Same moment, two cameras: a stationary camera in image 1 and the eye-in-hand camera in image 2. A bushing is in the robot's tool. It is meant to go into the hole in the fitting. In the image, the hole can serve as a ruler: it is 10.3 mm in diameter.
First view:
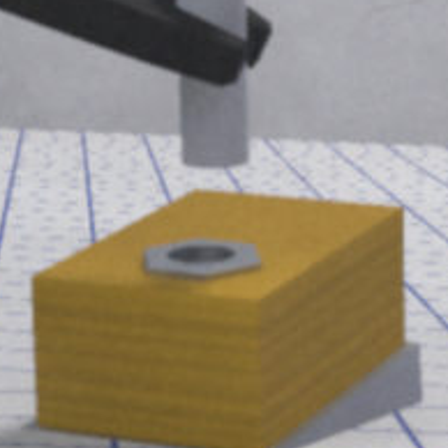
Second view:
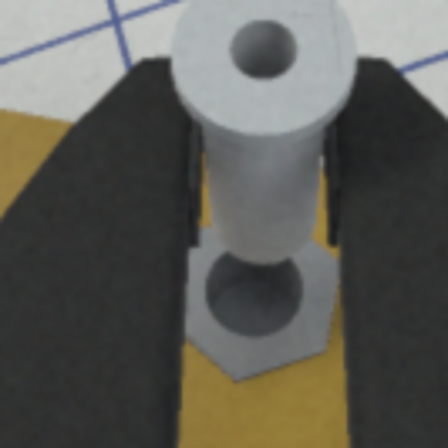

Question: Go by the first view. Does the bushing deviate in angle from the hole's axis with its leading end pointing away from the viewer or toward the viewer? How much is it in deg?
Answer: 0°

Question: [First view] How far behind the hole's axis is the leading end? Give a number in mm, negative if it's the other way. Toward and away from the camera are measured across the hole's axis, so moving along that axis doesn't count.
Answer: -1.6

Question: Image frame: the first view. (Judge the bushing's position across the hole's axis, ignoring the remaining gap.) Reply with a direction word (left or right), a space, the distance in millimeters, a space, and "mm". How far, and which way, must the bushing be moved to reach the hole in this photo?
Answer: left 2.4 mm

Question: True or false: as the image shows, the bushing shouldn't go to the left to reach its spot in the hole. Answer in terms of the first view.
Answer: False
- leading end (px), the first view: [215, 160]
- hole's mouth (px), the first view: [201, 254]
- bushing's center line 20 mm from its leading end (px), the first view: [211, 26]
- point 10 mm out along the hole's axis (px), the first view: [199, 188]
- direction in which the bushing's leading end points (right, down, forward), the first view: [0.03, 0.98, 0.19]
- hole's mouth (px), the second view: [254, 289]
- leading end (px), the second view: [263, 213]
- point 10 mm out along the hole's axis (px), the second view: [253, 257]
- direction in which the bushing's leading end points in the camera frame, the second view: [0.00, 0.43, 0.90]
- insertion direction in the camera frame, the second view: [0.00, 0.43, 0.90]
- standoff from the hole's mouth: 14.5 mm
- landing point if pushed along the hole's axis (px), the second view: [263, 264]
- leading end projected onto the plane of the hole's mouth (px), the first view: [217, 256]
